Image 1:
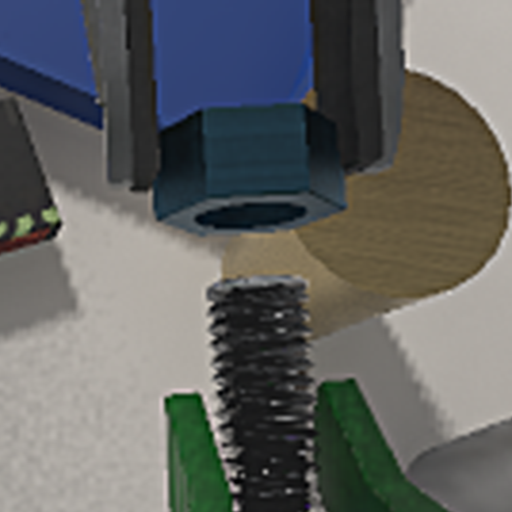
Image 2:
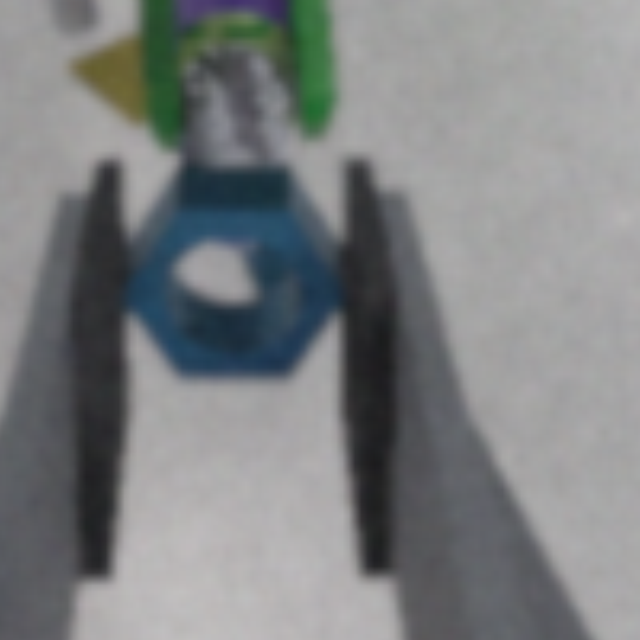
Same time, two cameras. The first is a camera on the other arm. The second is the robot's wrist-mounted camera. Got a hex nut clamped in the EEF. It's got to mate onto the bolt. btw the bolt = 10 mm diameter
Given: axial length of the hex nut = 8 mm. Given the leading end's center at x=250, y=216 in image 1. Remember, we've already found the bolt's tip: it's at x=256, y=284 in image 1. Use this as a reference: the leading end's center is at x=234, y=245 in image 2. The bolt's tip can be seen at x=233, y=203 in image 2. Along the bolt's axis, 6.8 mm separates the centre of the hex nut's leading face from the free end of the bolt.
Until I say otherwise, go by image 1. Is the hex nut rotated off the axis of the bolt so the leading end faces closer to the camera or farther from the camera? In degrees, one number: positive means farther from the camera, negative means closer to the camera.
0

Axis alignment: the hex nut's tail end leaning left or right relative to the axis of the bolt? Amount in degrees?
0°

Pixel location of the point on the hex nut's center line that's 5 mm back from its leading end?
x=247, y=165

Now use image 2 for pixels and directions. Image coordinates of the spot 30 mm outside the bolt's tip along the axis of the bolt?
x=235, y=394

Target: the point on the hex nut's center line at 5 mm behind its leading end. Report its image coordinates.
x=234, y=275

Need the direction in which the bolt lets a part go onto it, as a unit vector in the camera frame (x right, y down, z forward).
[0.00, -0.48, 0.88]

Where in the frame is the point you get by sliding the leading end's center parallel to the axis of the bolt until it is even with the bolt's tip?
x=233, y=207

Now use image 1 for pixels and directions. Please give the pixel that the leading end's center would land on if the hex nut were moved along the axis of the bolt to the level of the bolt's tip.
x=255, y=285

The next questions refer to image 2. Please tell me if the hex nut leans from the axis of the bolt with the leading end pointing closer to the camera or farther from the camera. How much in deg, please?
0°
